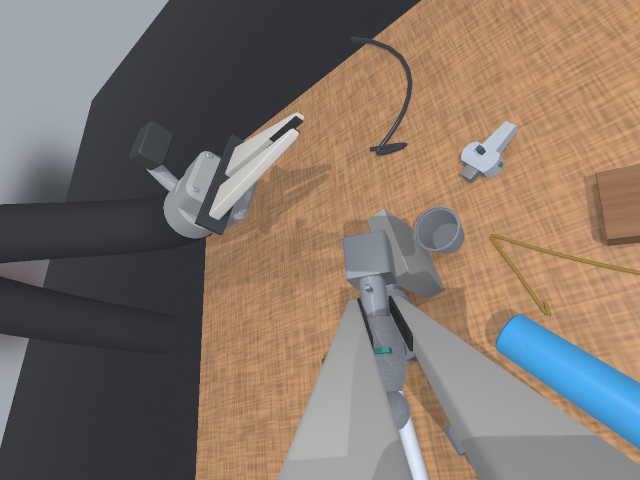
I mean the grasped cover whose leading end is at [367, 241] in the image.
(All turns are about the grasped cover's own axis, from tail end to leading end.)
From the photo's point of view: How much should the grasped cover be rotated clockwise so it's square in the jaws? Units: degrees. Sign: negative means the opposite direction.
18
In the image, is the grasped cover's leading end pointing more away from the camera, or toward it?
Away
